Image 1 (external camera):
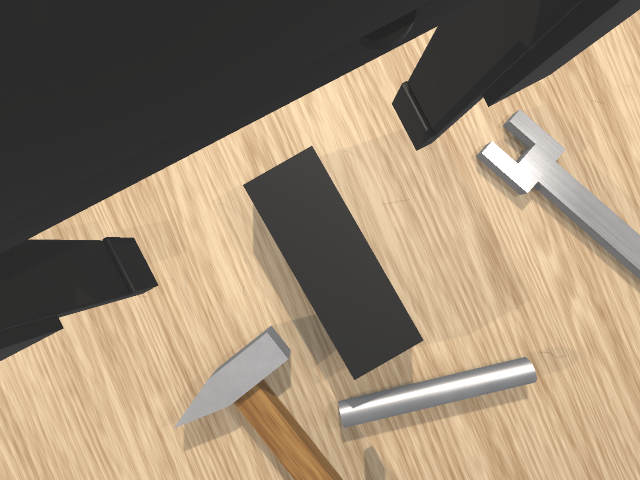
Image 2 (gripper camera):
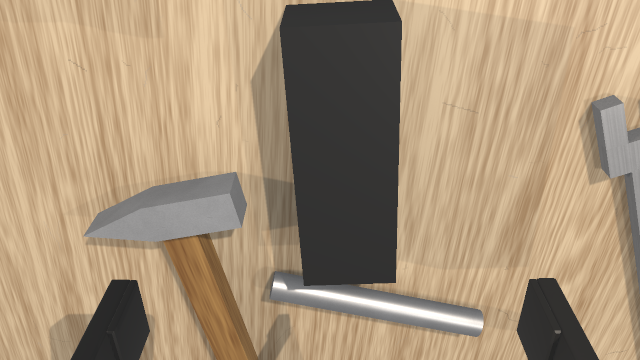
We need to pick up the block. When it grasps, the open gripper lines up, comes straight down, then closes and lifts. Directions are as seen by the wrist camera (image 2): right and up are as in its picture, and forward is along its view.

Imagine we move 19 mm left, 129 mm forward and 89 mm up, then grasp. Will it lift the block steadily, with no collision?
No
